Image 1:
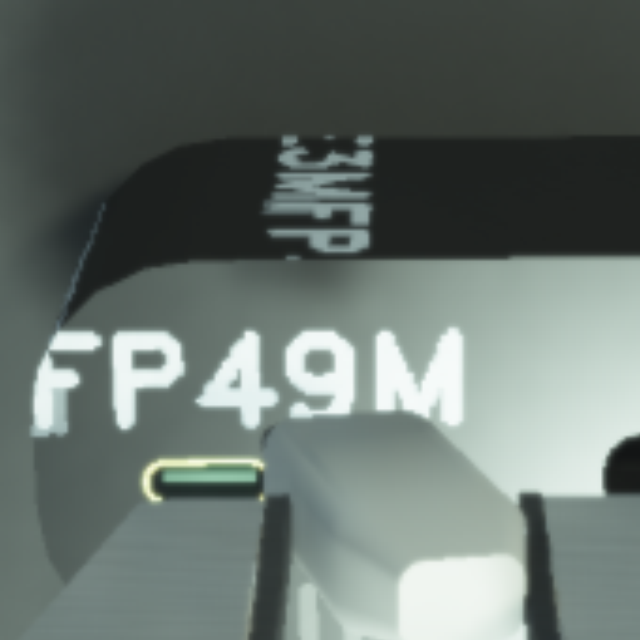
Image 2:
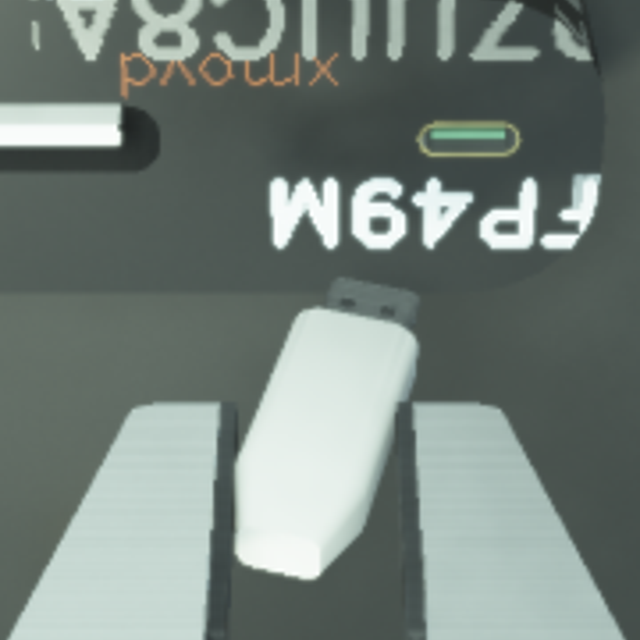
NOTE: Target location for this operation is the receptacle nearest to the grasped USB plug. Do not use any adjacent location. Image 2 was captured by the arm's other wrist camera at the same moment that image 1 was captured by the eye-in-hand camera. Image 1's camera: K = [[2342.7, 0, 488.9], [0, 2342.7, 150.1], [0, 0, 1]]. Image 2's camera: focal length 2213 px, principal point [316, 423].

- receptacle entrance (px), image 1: [208, 481]
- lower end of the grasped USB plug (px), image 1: [322, 438]
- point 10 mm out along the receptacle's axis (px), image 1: [197, 546]
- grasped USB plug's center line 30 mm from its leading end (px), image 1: [452, 590]
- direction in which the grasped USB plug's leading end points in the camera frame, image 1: [-0.30, -0.15, 0.94]
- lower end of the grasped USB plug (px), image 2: [376, 293]
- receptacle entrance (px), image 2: [469, 139]
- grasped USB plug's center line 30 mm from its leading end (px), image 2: [284, 535]
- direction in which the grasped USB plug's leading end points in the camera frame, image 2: [0.26, -0.69, 0.68]
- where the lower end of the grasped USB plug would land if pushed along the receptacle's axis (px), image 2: [373, 221]
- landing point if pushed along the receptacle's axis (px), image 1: [327, 367]
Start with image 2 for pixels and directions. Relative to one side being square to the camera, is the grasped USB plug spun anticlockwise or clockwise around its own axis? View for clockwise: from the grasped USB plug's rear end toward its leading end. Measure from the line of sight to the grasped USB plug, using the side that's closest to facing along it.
anticlockwise
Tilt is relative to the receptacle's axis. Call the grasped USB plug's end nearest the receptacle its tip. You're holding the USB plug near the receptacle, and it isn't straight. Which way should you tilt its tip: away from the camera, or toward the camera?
away
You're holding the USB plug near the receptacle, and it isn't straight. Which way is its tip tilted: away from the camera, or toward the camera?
toward
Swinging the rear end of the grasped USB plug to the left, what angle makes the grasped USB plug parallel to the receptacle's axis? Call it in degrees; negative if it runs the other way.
-16
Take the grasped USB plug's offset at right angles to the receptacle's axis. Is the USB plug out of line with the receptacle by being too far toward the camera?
No
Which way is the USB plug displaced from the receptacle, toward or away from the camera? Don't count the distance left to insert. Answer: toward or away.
away
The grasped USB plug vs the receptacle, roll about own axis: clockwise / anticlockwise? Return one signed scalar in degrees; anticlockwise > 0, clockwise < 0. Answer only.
-2
